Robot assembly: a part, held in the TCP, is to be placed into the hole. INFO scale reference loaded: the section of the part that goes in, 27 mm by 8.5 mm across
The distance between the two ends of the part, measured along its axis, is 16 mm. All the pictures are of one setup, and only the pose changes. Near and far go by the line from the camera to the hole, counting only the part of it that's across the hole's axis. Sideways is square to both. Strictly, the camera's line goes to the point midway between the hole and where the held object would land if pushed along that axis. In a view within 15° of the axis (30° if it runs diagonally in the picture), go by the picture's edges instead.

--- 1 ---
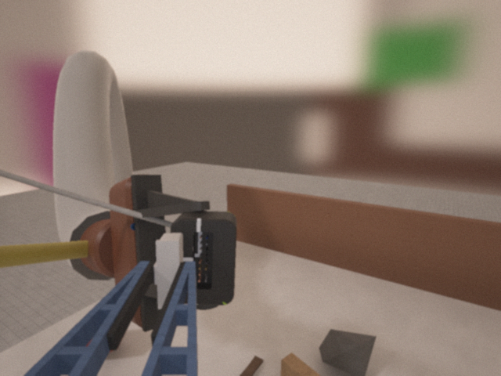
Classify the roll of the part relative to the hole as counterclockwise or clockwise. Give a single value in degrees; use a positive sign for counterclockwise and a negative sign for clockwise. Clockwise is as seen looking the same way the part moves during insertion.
2
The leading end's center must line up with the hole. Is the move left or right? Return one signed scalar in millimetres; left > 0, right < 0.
-12
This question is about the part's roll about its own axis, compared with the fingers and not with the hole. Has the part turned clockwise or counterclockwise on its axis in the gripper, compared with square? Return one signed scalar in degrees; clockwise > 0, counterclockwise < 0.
0
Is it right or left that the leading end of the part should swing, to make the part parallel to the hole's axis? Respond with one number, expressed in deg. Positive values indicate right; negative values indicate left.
3
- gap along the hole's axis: 1 mm

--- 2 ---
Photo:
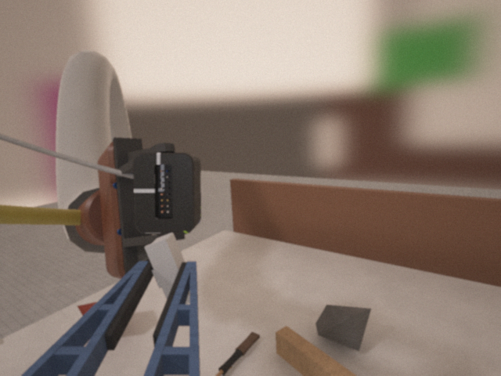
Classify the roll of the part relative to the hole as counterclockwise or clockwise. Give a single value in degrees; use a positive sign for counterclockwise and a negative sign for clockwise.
21
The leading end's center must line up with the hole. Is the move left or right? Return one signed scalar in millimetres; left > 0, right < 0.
9
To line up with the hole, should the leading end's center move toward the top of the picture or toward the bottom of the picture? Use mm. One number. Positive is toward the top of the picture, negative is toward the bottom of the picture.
31
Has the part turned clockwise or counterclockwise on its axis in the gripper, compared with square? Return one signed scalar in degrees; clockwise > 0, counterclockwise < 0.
-21
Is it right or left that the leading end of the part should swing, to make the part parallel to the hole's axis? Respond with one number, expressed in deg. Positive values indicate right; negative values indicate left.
4
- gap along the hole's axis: 16 mm

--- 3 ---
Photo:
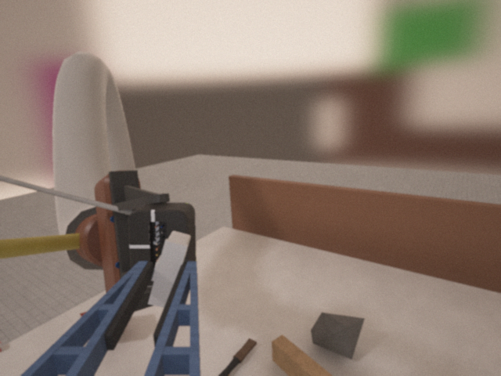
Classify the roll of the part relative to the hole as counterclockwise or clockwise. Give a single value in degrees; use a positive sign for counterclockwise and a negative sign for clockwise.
-17
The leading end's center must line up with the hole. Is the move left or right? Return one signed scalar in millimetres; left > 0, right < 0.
13
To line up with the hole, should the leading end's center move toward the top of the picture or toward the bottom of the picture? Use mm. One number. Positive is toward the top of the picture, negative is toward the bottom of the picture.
0
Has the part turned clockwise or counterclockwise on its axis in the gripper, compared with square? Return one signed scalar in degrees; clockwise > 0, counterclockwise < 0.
17
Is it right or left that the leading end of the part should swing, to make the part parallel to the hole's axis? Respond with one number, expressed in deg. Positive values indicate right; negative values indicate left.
4
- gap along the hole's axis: 17 mm

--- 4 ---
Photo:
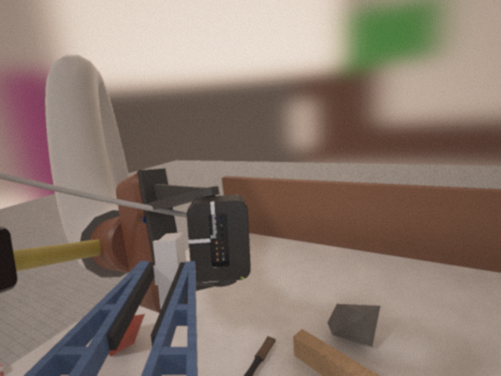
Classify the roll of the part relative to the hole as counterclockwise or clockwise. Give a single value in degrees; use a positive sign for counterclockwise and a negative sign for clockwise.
2
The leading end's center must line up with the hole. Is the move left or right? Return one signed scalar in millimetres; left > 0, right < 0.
-17
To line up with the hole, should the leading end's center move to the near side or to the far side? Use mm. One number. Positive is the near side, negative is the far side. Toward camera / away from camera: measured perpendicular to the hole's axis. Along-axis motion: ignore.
11
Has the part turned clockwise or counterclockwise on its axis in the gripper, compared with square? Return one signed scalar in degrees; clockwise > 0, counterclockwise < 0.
-5
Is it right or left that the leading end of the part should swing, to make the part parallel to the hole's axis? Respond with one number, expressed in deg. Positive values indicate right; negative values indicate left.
-5
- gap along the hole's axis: 12 mm

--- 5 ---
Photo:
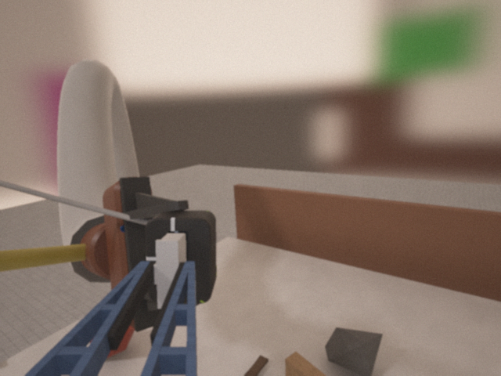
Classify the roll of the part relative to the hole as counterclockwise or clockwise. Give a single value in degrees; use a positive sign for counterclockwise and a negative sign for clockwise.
0
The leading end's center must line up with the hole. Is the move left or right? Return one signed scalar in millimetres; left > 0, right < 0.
0
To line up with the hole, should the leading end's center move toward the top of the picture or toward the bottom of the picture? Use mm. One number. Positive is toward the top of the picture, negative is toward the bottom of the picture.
0
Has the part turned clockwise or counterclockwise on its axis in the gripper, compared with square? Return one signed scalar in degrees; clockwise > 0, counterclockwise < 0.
0
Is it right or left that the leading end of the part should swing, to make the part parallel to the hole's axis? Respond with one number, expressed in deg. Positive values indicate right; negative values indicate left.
0
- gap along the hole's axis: 3 mm

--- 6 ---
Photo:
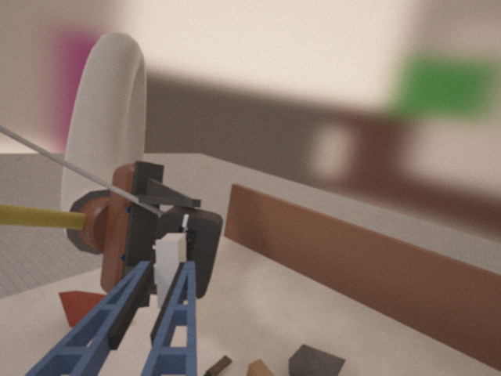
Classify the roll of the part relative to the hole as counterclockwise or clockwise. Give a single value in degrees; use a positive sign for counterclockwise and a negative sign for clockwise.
13
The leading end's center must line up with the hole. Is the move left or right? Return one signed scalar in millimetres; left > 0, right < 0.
0
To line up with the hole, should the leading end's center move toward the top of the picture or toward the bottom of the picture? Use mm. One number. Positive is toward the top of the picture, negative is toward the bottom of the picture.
0
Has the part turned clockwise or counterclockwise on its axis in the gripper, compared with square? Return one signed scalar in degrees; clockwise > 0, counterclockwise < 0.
0
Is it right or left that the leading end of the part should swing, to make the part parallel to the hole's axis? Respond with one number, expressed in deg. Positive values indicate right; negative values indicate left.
0
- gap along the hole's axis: 11 mm

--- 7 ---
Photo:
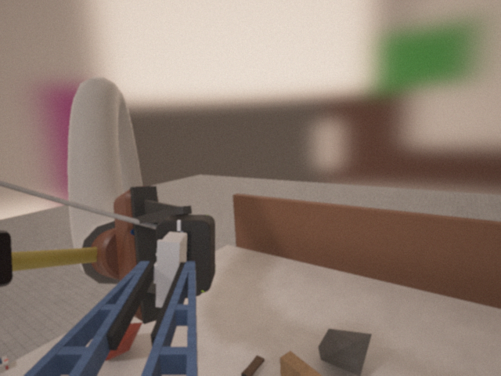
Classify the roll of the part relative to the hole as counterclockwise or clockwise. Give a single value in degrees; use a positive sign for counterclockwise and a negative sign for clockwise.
-4
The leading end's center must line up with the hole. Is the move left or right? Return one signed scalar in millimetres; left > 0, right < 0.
4
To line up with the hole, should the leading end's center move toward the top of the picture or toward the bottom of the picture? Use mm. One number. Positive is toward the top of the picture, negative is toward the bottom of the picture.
-6
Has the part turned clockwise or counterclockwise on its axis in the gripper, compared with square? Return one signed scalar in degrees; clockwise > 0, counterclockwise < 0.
4
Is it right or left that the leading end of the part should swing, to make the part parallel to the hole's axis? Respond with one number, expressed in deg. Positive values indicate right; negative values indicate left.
0
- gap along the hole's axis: 29 mm

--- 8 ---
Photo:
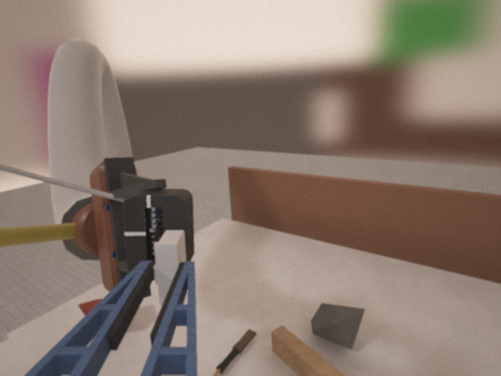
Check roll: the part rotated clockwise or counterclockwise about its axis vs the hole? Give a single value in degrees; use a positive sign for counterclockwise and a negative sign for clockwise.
0
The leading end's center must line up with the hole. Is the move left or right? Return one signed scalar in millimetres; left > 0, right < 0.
14
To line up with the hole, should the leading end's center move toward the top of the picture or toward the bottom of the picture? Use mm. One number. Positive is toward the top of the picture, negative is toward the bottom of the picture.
7
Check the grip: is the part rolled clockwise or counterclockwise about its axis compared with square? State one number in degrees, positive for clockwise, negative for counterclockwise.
0
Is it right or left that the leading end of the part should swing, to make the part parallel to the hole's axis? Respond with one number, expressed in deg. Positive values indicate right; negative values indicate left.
0
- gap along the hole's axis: 12 mm
